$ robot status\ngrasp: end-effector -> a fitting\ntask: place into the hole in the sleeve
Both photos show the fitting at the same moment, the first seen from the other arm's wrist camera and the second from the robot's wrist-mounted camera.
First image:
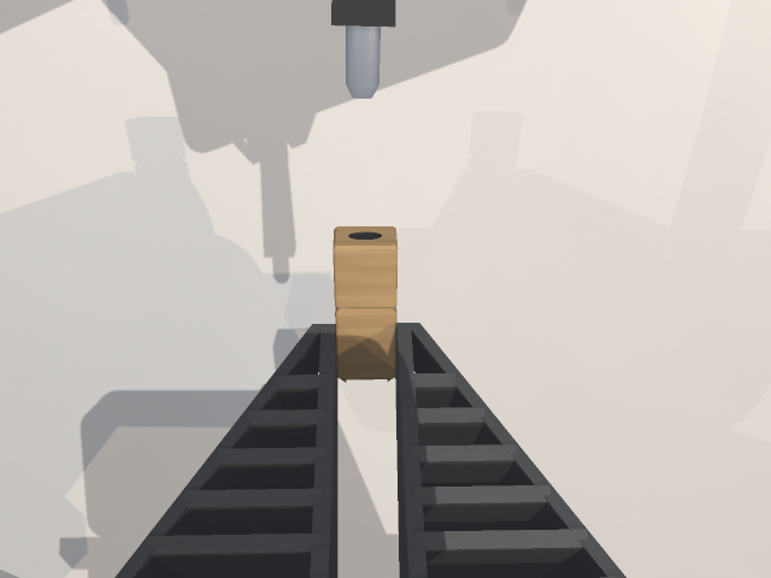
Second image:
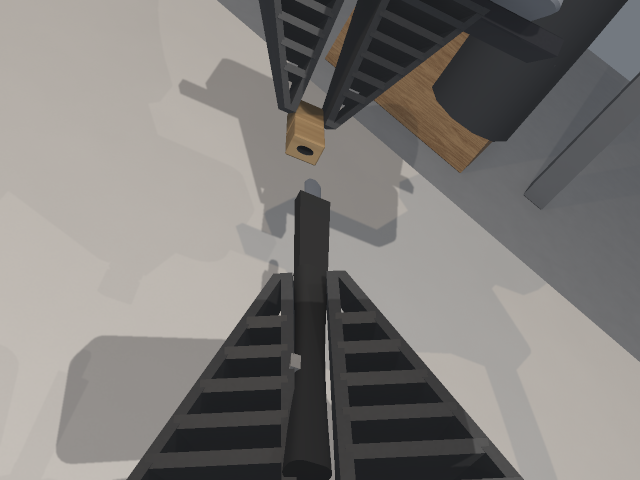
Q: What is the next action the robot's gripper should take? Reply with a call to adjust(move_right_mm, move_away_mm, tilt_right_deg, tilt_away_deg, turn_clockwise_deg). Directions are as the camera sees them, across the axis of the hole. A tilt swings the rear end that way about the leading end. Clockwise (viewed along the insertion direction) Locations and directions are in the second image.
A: adjust(-1.8, 3.4, 1, 1, 0)
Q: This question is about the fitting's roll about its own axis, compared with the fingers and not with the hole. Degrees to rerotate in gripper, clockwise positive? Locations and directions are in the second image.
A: -27°
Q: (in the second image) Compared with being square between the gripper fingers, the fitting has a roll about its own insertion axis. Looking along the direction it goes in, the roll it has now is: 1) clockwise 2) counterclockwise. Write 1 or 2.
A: 1
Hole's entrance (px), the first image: (365,235)
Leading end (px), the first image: (362,97)
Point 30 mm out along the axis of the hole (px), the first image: (362,13)
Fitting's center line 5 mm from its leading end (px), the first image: (362,56)
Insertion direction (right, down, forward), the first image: [0.00, 0.86, 0.52]
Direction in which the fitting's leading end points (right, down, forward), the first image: [-0.03, 0.85, 0.52]
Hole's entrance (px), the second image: (305,150)
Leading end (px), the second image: (312,181)
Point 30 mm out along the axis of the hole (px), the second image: (305,215)
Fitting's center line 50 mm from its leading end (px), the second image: (309,332)
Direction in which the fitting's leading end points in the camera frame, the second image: [0.01, -0.58, 0.82]
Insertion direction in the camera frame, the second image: [-0.01, -0.59, 0.81]
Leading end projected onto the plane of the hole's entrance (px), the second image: (312,139)
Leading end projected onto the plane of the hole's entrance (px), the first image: (364,249)
